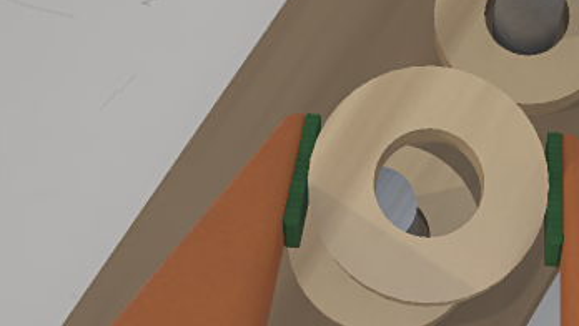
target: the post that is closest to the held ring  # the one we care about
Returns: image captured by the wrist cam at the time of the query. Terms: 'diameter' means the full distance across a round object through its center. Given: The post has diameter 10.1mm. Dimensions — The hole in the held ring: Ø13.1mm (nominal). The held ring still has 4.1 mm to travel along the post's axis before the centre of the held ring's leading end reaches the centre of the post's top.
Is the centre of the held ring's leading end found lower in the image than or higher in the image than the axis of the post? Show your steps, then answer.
Bottom at x=428, y=192, post at x=376, y=204
Gap along the axis ≈ 4.1 mm
Pushed straight on, it lands at x=428, y=198
Its miss has a component of 6.7 px up in the image
Scale that way ≈ 7.7 px/mm
Offset = 6.7 / 7.7 = 0.9 mm
So: Higher
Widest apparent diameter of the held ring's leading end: 229 px
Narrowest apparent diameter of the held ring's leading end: 224 px
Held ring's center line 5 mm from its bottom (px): x=428, y=185
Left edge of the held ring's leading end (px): x=313, y=190
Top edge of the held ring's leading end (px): x=429, y=81
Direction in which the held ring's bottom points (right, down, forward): [-0.07, 0.16, 0.99]
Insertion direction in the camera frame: [-0.05, 0.21, 0.98]
